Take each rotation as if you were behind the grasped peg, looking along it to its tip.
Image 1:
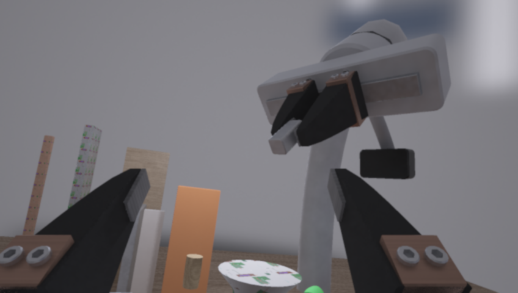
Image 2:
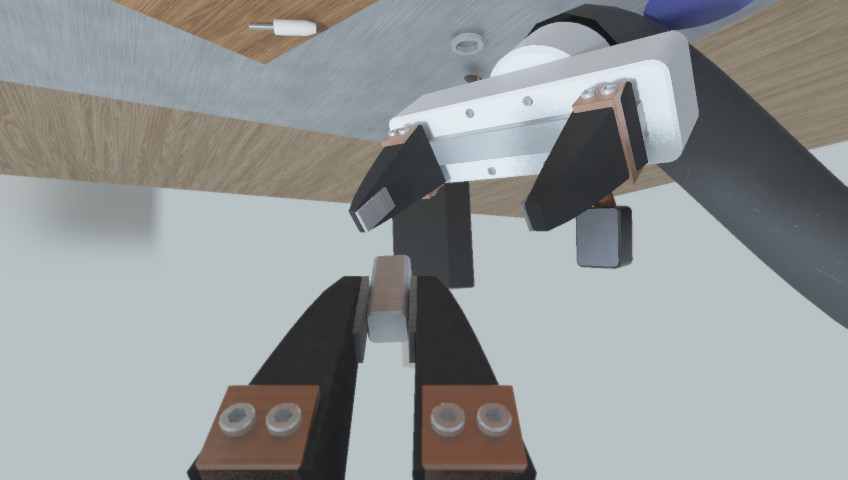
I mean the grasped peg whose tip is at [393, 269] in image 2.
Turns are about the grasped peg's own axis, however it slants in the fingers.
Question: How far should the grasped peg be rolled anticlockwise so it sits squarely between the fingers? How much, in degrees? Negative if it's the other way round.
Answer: -3.0
